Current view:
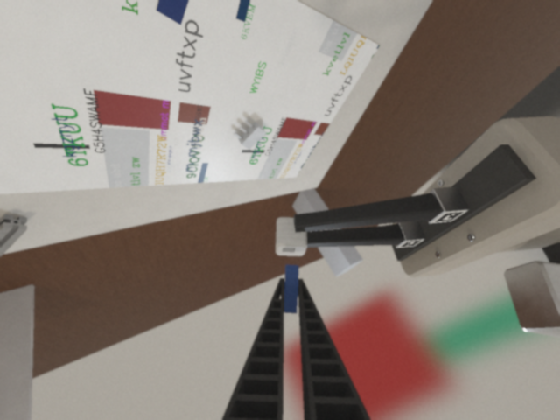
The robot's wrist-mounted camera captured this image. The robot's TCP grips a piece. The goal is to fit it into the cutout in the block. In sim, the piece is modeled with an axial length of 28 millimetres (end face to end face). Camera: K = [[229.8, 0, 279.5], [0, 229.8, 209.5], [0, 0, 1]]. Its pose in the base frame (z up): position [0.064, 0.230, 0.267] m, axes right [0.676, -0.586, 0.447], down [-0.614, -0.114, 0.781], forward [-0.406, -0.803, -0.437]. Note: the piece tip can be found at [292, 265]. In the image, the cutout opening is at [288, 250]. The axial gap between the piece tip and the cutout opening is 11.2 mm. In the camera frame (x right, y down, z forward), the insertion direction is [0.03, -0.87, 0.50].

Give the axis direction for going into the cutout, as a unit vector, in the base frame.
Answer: [0.35, -0.32, -0.88]
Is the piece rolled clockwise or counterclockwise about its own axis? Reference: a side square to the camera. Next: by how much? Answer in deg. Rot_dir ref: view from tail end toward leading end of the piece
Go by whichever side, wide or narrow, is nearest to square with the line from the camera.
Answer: Unclear from this view: somewhere between 11° clockwise and 26° counterclockwise. A closer look or another angle would help.
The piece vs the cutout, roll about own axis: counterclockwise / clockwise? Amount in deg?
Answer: Hard to tell from this view: somewhere between 10° clockwise and 27° counterclockwise. I'd look again from closer, or from another side.
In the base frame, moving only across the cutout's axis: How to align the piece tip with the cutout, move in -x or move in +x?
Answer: -x
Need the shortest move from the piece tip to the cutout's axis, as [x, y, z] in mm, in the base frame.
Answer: [-3.2, -0.5, -1.1]
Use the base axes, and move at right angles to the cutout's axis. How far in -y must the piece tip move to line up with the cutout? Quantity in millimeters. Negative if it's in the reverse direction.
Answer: 0
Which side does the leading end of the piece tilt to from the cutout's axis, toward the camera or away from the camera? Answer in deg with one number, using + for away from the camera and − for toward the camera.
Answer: -13
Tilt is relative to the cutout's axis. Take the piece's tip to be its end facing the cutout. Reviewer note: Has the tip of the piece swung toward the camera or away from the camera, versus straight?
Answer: The tip has swung 13° toward the camera.
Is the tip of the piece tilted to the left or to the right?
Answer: The tip is tilted to the right.
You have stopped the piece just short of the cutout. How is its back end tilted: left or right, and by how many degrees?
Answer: Left, 3°
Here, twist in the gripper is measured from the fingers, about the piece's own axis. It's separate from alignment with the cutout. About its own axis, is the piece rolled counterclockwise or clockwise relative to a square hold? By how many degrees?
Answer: Can't tell exactly from this view: somewhere between 6° clockwise and 31° counterclockwise. I'd look again from closer, or from another side.
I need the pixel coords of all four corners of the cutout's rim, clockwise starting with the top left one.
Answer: [282, 247], [295, 248], [294, 252], [282, 251]
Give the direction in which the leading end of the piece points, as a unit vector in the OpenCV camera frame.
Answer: [0.07, -0.96, 0.28]
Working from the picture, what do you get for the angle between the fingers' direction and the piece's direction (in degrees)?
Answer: 48
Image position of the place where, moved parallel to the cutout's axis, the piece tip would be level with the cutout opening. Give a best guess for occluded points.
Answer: [292, 248]
